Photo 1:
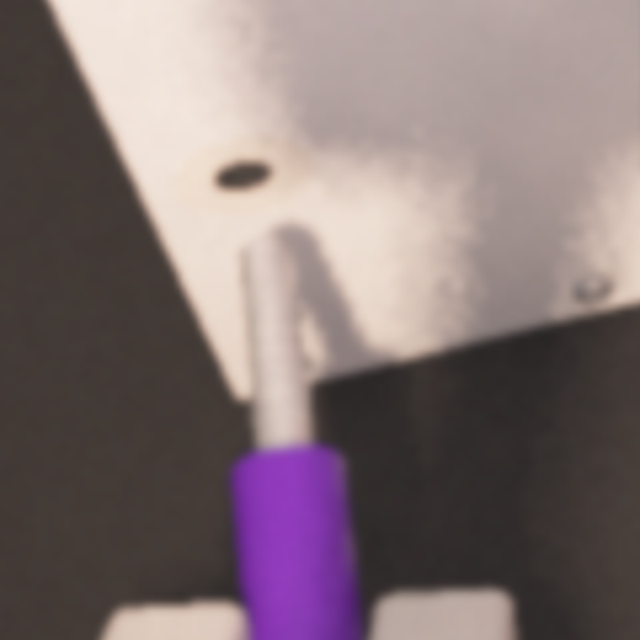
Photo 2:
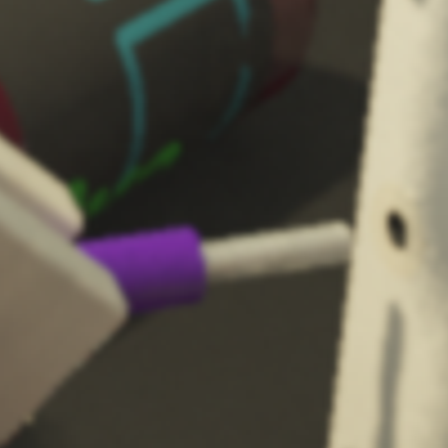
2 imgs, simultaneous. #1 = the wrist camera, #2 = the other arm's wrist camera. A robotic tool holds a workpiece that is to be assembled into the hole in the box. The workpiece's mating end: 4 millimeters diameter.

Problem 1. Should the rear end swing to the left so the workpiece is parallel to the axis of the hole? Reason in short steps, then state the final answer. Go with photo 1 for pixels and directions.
Tip at [265, 246]
20 mm back along its center line: [290, 495]
If it were straight, that would be at [316, 490]
The difference has a component of 26.0 px to the left
At about 14.68 px/mm, that's 26.0 / 14.68 = 1.8 mm
Its rear end leans asin(1.8 / 20) = 5° that way, so its tip points to the right
Answer: no
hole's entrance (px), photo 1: [242, 175]
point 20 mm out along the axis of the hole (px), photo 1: [291, 410]
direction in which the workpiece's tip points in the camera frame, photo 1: [-0.18, -0.87, 0.46]
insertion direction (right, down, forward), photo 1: [-0.26, -0.85, 0.45]
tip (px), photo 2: [348, 242]
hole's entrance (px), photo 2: [397, 229]
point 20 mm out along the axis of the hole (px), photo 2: [233, 265]
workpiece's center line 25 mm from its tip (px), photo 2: [128, 275]
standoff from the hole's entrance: 6.5 mm
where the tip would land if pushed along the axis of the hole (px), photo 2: [400, 230]
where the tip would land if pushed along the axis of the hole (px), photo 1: [249, 172]

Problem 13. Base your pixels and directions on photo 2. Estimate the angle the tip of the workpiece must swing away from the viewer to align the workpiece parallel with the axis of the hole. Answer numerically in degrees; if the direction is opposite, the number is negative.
+4

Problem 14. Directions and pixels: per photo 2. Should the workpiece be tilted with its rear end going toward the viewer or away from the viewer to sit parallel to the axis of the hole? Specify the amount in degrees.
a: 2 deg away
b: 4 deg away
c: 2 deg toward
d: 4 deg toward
d
